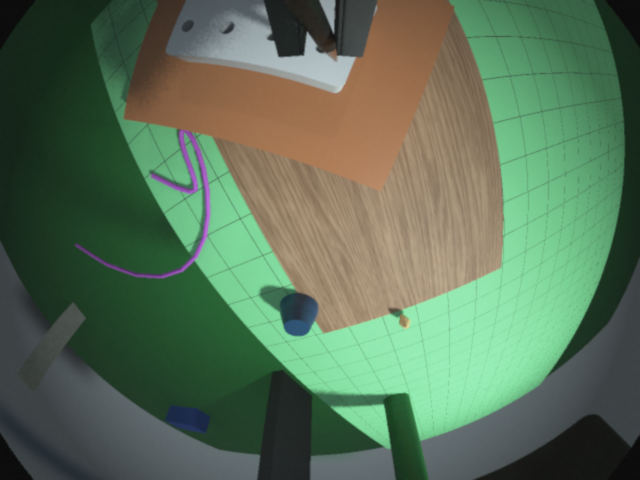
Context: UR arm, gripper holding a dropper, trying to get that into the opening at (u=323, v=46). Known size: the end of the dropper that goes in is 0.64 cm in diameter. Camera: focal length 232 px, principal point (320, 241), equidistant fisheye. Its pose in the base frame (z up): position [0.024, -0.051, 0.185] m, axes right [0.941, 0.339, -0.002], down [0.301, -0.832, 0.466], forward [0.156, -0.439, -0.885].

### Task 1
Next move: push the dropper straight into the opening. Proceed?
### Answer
Not yet. Swing the dropper's top 11° to the right, pivoting on its lower end. Move the dropper 0.7 cm to the left and 1.4 cm further from the camera. Then slide it straight in.

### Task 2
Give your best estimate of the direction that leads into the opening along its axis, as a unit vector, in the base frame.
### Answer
[0.00, 0.00, -1.00]

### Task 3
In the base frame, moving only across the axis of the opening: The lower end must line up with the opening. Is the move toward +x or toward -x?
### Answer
-x

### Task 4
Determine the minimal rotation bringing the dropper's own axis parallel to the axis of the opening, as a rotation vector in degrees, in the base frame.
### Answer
[-4, 10, 0]

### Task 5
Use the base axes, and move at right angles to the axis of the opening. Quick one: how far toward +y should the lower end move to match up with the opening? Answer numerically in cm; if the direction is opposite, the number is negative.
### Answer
1.2

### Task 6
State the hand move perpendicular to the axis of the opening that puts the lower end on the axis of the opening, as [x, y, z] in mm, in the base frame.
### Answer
[-9.9, 11.7, 0.0]

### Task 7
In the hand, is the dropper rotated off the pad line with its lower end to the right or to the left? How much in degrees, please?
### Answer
11° right

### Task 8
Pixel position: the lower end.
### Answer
(336, 60)

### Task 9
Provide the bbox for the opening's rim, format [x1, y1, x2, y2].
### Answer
[315, 39, 332, 53]

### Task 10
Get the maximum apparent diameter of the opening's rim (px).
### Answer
17

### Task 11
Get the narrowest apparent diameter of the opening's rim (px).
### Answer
14

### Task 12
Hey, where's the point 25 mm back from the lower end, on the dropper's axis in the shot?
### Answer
(326, 42)

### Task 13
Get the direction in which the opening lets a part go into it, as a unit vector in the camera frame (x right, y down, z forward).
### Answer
[0.00, -0.47, 0.88]

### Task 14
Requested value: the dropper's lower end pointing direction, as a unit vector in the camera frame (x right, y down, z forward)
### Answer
[0.19, -0.47, 0.86]

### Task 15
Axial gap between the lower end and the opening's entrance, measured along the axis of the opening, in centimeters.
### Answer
1.9 cm

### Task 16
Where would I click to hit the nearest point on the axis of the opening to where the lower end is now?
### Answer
(323, 33)

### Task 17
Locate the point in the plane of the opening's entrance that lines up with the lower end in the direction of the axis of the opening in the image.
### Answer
(333, 70)
